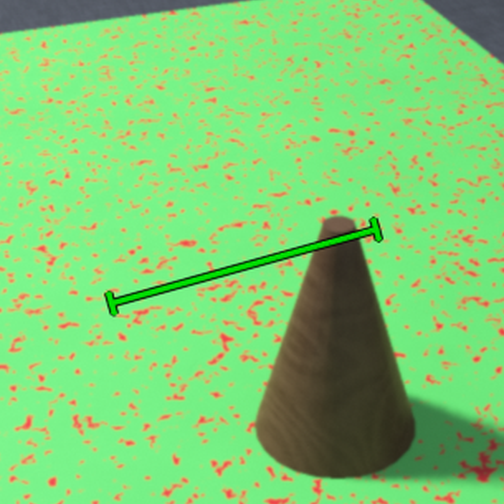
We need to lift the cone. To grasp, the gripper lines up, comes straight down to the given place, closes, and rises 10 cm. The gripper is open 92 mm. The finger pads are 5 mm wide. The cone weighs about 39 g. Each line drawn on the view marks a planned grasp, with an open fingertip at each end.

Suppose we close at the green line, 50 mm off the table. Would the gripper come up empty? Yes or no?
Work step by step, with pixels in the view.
Open fingertips: [111, 303] and [376, 229]
Way in: clear.
Between the pads: nothing. They close 15 mm to the side of it.
Answer: Yes
